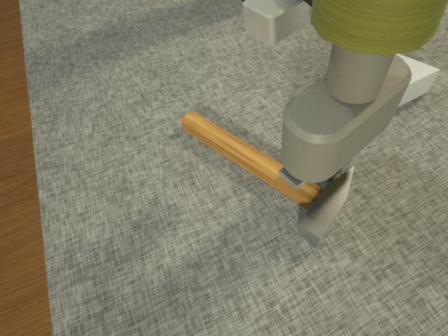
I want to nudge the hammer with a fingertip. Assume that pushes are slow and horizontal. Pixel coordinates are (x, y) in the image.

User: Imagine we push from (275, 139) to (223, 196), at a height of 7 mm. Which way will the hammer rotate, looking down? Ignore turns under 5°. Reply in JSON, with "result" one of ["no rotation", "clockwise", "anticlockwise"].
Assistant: {"result": "anticlockwise"}
